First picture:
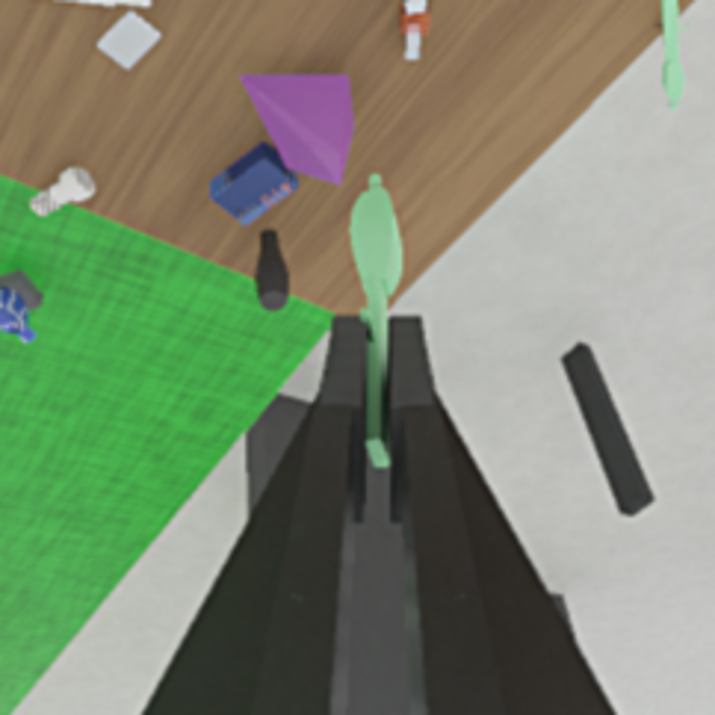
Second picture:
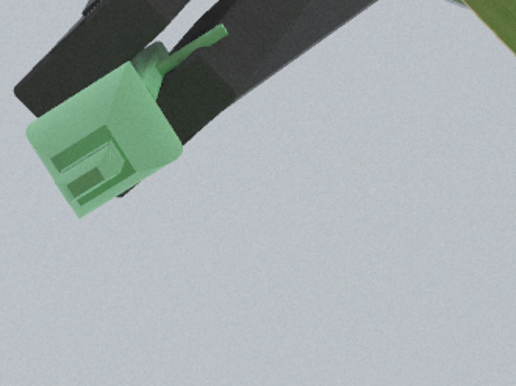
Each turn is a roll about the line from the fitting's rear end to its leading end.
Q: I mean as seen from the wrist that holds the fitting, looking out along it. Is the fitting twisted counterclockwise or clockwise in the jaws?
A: counterclockwise

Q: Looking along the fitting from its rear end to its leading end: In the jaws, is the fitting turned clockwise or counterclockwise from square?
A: counterclockwise

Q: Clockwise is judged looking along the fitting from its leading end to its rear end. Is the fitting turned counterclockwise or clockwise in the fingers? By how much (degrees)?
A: 11.9 degrees clockwise

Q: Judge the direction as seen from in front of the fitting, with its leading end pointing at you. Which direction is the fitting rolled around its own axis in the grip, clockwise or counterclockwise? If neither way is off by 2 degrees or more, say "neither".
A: clockwise
